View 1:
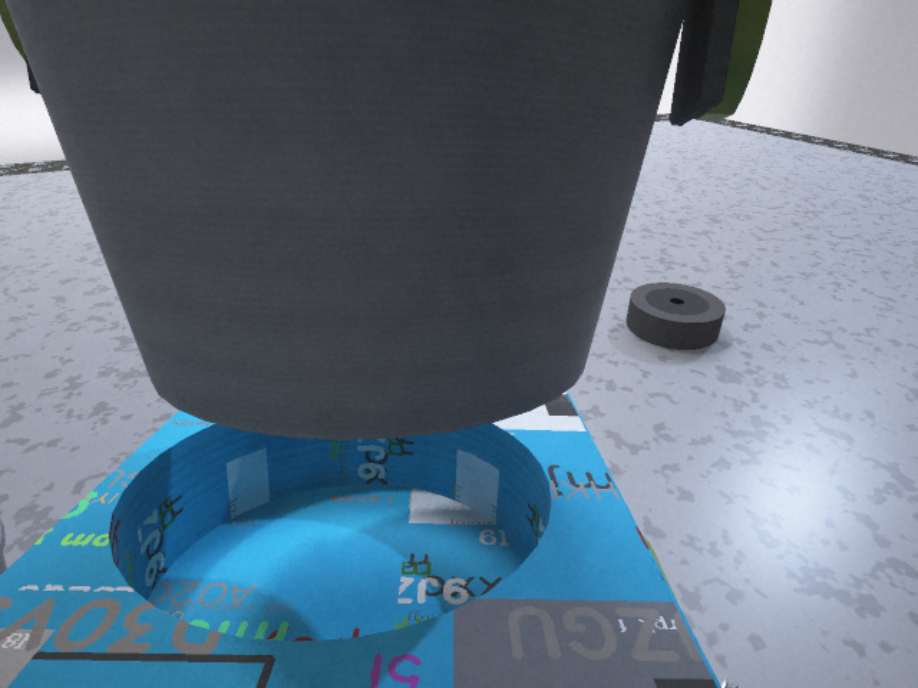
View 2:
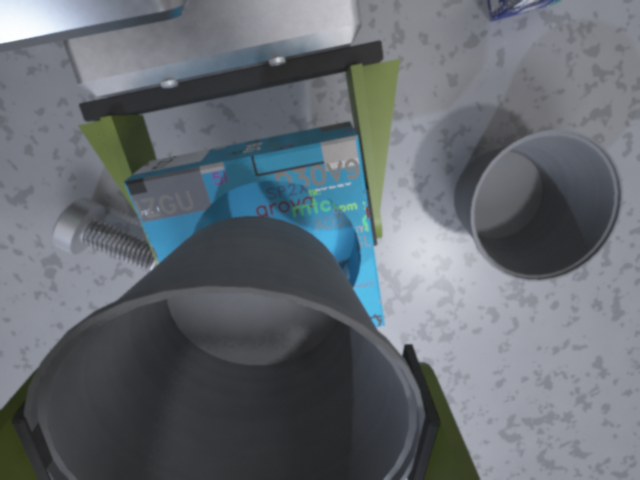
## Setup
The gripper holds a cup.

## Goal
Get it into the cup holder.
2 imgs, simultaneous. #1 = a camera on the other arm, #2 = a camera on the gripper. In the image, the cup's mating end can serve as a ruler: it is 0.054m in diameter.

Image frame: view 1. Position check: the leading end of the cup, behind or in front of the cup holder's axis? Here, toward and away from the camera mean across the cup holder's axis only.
In front
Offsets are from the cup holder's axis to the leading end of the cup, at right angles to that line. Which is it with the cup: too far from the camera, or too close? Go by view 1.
Too close to the camera, 0.8 mm.
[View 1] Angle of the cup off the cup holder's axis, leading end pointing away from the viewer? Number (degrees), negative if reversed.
0
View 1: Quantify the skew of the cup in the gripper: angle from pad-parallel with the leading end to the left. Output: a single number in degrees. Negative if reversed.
-1
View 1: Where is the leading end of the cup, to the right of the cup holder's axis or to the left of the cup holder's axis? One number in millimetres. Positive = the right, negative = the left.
4.8
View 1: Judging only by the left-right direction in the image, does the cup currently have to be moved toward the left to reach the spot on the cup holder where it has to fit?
Yes
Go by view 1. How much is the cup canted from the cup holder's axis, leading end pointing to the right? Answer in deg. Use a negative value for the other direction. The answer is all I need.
1
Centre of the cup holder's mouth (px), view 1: (346, 476)
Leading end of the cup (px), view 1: (378, 345)
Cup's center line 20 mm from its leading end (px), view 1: (374, 191)
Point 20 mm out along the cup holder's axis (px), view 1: (342, 345)
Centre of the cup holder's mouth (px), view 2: (276, 262)
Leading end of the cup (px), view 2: (256, 298)
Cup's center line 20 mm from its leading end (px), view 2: (249, 343)
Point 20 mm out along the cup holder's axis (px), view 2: (272, 295)
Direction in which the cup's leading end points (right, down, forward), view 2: [-0.06, -0.45, 0.89]
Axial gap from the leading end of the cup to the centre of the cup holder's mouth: 20.1 mm
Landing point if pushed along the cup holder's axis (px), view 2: (262, 264)
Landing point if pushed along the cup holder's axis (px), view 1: (379, 477)
